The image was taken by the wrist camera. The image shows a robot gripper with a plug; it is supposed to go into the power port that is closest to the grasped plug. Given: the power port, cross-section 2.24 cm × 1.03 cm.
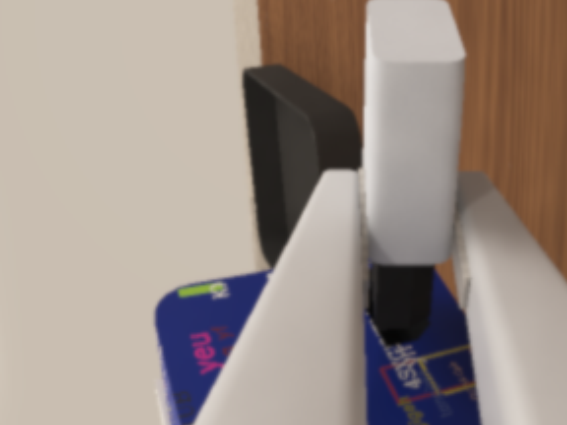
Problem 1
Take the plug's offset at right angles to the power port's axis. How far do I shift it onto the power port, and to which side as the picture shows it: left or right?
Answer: 1.6 mm to the left

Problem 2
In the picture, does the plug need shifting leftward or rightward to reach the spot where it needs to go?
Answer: It needs shifting leftward.

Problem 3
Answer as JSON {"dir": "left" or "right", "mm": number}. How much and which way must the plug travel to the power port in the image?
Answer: {"dir": "left", "mm": 1.6}

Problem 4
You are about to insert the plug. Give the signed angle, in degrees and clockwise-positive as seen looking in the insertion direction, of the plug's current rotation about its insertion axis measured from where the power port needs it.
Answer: +18.8°

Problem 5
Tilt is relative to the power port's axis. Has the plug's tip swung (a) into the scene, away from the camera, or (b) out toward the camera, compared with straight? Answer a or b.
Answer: b

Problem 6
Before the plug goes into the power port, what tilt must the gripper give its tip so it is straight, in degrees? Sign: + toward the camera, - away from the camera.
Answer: -3.3°

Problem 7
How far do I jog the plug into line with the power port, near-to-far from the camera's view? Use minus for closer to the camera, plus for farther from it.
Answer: +6.1 mm

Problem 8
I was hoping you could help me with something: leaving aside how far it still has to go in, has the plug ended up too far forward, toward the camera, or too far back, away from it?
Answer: forward
